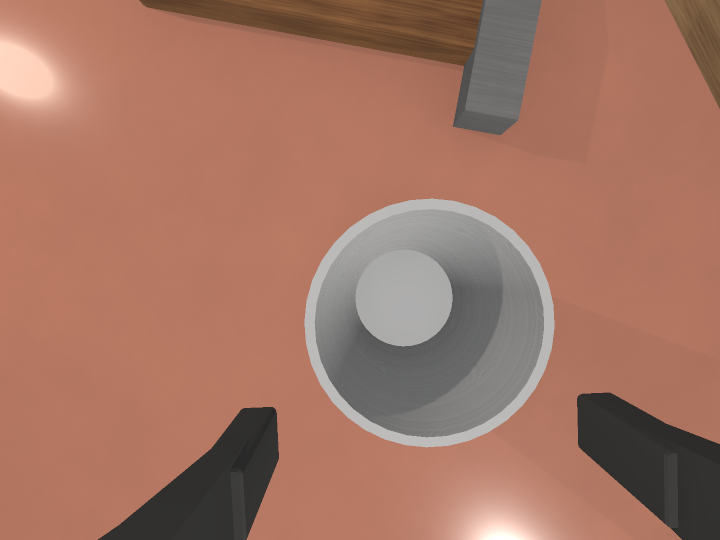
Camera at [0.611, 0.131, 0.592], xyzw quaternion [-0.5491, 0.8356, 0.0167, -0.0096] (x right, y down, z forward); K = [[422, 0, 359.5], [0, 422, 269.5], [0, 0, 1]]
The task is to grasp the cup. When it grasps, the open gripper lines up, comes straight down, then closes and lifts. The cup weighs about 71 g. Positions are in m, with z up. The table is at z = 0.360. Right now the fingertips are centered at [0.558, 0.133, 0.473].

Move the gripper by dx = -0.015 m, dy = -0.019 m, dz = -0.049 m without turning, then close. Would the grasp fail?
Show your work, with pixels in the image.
Open fingertips: [361, 397] and [572, 388]
Their height above the table: 0.064 m
Way in: a finger hits the cup at [334, 400].
Answer: Yes.
